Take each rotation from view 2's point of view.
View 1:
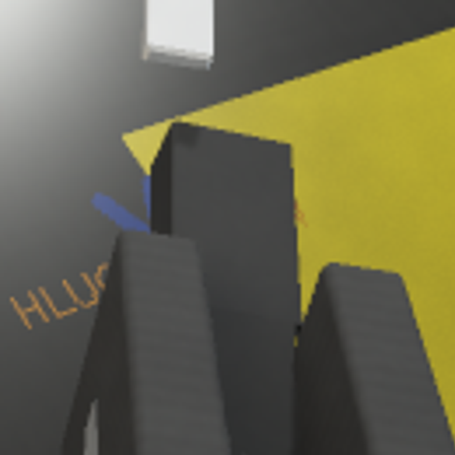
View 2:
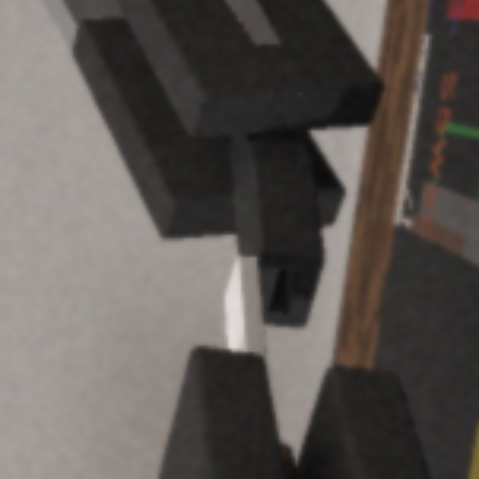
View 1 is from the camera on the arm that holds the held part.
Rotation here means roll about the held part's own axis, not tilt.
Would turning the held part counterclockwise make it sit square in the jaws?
No
